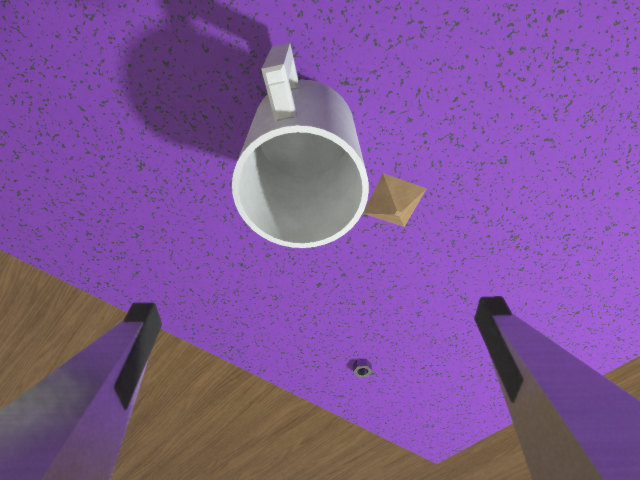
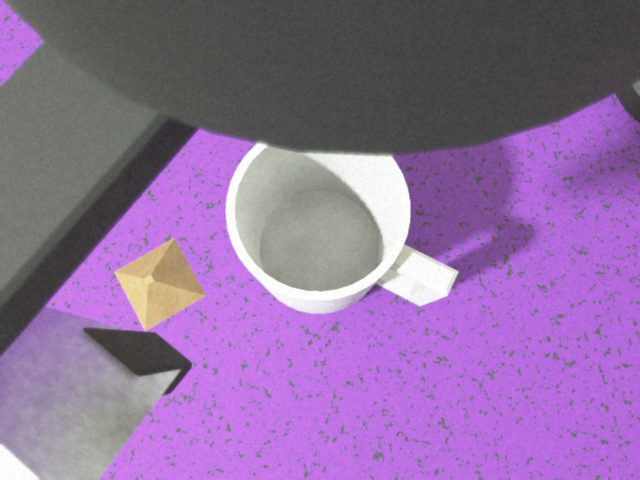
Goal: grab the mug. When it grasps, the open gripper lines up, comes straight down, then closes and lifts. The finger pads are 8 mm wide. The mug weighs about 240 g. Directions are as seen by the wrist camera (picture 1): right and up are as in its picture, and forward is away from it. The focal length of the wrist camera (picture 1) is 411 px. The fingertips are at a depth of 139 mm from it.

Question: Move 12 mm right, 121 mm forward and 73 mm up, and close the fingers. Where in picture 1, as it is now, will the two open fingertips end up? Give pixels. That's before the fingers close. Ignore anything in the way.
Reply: (252, 163) and (421, 160)

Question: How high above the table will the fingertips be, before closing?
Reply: 69 mm

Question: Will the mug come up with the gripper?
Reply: No.

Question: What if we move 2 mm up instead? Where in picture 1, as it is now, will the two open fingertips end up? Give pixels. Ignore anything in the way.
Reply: (159, 308) and (476, 303)

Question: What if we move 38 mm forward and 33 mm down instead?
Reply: (194, 373) and (443, 369)
